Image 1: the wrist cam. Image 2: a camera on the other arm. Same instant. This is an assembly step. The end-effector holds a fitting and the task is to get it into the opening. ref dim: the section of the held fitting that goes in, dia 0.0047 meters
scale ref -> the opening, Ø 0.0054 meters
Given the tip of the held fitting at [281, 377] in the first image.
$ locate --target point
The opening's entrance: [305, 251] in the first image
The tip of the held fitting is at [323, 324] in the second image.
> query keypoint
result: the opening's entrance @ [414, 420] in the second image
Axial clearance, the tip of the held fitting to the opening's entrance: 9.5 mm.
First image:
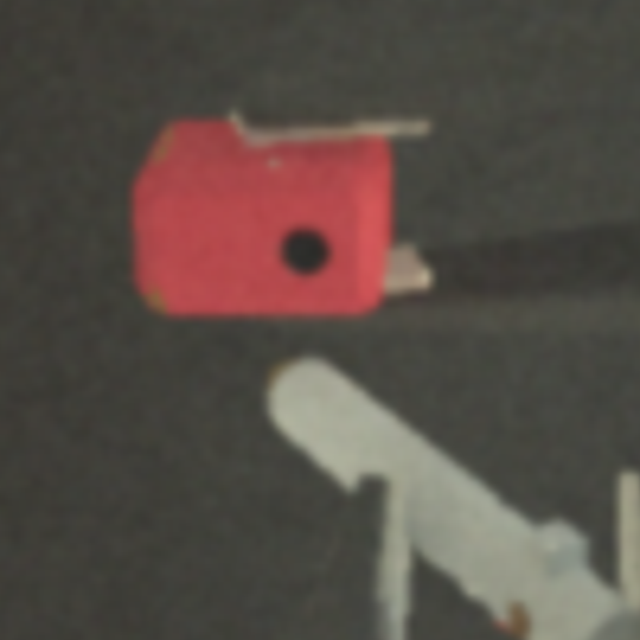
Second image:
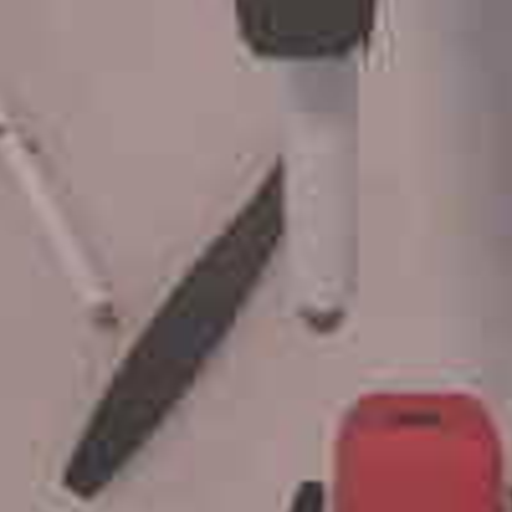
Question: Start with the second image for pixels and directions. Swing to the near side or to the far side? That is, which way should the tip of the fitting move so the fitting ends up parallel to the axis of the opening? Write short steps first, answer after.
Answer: If it were straight, the fitting would be seen about 82° from end-on
It's seen about 50° from end-on
Its tail end leans 82 - 50 = 32° to the near side, so its tip points to the far side
So: near side
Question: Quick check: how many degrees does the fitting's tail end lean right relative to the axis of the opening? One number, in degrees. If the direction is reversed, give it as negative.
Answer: 0
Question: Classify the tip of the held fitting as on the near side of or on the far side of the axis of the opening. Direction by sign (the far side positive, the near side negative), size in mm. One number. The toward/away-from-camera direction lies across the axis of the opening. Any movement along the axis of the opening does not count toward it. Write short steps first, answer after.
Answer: The second image: tip at [323, 324], opening at [414, 420]
The first image: tip at [281, 377], opening at [305, 251]
Let g be the gap along the axis, d the offset away from the second image's camera, and s the offset to the right in the second image
s ≈ -9.5 mm
In the second image it looks 9.7 mm out along the axis: 0.98 g + 0.19 d + 0.01 s = 9.7
In the first image it looks 0.6 mm across the axis (right is positive): -0.96 d - 0.26 s = 0.6
Solving: g = 9.6 mm, d = 1.9 mm
So: 1.9
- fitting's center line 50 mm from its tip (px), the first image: [565, 612]
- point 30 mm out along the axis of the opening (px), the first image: [274, 381]
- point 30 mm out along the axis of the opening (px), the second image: [415, 129]
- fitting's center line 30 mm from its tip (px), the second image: [321, 77]
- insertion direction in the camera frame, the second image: [0.00, 1.00, 0.00]
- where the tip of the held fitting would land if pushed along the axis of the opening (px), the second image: [323, 416]
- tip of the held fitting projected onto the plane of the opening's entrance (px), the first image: [290, 337]
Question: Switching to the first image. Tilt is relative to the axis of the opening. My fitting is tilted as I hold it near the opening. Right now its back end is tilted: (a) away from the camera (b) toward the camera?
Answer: b
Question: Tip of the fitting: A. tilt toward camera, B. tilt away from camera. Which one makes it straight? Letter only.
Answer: A
